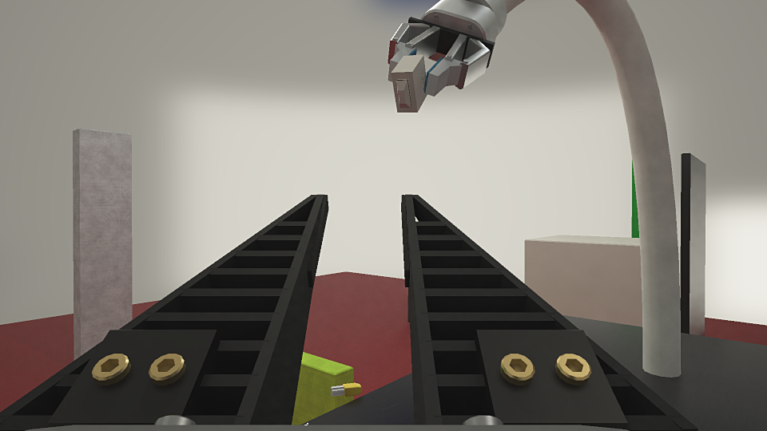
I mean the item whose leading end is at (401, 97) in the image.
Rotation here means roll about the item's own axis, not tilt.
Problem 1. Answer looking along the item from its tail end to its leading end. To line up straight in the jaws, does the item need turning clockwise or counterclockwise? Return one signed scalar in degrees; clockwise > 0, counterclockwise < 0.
-17
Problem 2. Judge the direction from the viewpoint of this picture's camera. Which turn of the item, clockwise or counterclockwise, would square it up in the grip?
Clockwise
